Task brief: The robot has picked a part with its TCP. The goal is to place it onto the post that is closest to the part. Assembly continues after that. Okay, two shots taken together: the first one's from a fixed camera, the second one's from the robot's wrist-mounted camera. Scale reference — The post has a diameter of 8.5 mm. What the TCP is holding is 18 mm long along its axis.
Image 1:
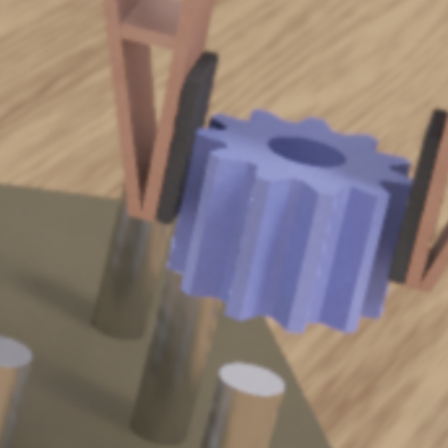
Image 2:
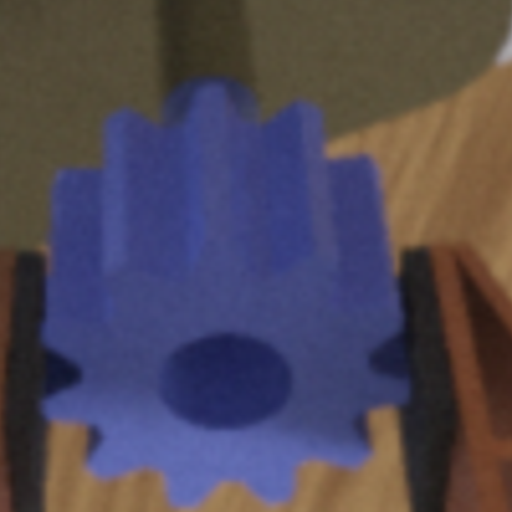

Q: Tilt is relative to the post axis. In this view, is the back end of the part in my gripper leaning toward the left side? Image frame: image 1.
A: Yes

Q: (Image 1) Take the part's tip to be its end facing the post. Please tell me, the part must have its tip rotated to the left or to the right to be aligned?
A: To the left.
